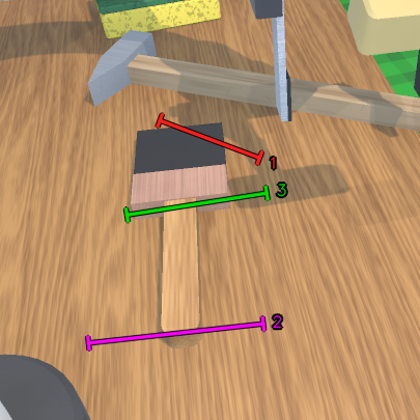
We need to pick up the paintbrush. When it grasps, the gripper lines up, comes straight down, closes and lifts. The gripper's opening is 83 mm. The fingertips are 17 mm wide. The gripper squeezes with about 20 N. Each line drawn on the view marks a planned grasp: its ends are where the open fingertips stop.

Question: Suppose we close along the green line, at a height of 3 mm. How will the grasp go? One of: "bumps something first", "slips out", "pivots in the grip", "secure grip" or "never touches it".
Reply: secure grip
